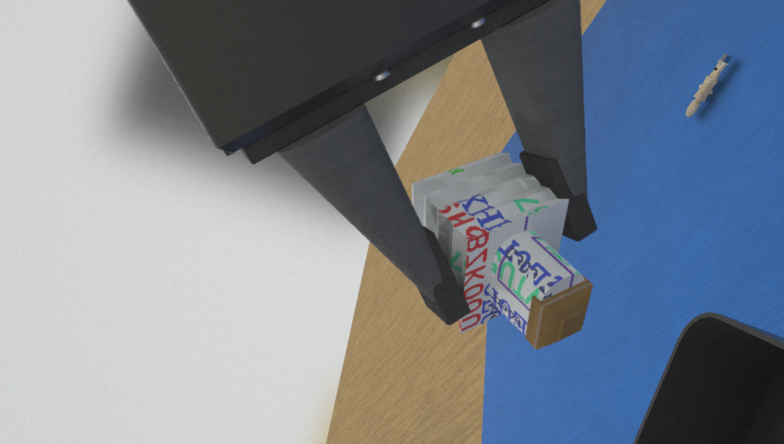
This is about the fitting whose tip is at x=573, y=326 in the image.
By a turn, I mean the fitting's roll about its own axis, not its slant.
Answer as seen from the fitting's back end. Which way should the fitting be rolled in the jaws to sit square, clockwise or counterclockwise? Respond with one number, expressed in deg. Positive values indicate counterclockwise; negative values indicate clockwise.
-15

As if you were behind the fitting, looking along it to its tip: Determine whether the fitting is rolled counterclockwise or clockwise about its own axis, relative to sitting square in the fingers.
counterclockwise

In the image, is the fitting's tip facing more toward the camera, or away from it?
toward
